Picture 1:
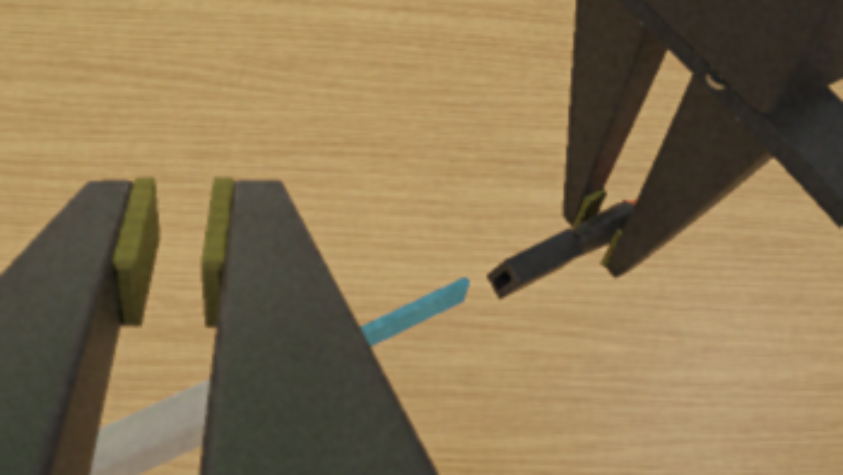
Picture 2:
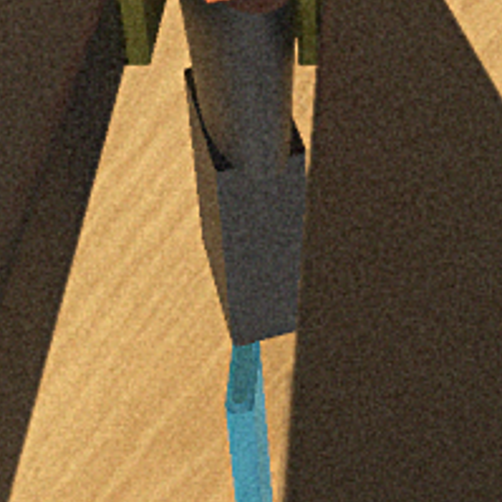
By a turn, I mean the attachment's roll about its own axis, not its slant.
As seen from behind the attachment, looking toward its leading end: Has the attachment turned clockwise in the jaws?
no
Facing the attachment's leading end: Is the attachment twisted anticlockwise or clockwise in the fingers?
clockwise
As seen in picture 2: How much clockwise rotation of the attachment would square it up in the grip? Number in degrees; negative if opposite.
18
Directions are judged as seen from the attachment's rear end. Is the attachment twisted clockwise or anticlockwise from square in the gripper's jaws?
anticlockwise
